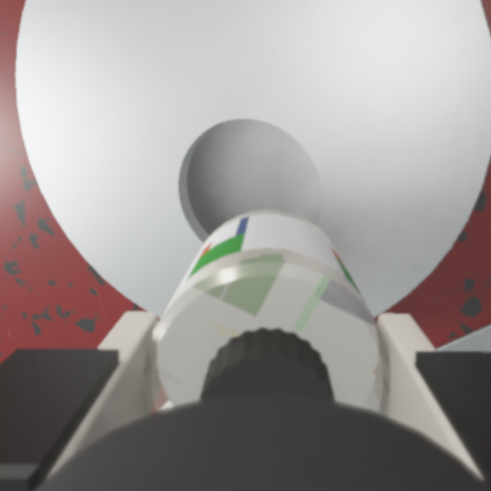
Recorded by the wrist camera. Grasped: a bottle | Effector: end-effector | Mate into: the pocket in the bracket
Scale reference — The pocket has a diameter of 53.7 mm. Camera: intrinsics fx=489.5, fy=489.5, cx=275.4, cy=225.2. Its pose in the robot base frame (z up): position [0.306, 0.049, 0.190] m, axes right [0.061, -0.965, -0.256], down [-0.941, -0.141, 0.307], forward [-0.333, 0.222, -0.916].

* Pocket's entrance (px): (247, 195)
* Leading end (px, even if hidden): (268, 283)
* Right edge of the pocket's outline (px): (321, 200)
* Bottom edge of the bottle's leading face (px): (268, 348)
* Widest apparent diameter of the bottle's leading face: 139 px
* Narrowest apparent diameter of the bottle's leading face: 132 px
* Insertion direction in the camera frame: [0.26, -0.31, 0.92]
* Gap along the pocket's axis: 18 mm
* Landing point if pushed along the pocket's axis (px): (281, 263)
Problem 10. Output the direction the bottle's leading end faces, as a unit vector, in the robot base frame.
[-0.14, 0.26, -0.96]
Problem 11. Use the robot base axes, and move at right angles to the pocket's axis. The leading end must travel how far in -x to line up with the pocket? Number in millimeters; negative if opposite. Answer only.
-24
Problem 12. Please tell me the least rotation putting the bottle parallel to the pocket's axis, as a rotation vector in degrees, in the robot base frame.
[-15, -8, 0]
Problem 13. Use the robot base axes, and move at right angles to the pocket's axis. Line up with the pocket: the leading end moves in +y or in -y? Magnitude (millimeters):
+y, 14 mm
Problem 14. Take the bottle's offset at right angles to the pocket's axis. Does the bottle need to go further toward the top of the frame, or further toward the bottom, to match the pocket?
Further toward the top
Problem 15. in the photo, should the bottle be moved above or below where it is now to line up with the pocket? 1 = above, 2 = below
1
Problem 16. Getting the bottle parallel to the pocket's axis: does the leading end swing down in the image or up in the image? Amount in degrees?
Up, 7 deg
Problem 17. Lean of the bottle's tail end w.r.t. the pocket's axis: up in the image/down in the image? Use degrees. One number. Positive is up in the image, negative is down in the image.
7
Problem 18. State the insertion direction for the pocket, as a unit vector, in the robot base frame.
[0.00, 0.00, -1.00]
